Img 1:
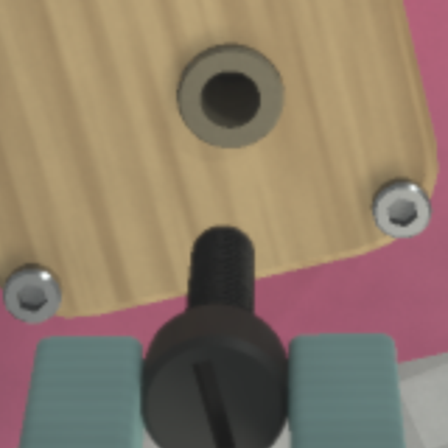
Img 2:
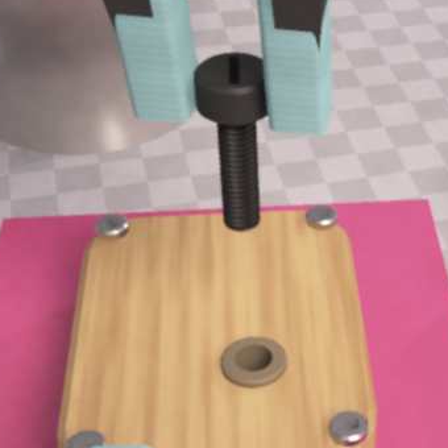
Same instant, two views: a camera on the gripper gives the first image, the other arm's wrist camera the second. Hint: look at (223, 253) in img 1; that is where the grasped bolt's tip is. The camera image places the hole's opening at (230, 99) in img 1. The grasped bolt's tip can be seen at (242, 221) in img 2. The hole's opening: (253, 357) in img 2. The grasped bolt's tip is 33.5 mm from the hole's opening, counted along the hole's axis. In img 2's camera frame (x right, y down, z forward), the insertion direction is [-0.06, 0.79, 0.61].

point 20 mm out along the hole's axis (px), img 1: (226, 167)
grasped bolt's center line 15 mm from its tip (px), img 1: (218, 330)
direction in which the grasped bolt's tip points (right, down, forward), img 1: [-0.01, -0.26, 0.97]
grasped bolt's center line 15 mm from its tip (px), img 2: (237, 142)
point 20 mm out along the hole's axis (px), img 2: (249, 273)
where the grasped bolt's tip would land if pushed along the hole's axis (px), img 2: (250, 369)
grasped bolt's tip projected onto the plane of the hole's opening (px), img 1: (230, 125)

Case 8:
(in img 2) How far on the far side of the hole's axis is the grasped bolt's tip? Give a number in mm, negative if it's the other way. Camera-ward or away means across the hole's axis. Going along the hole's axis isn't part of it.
-2.9
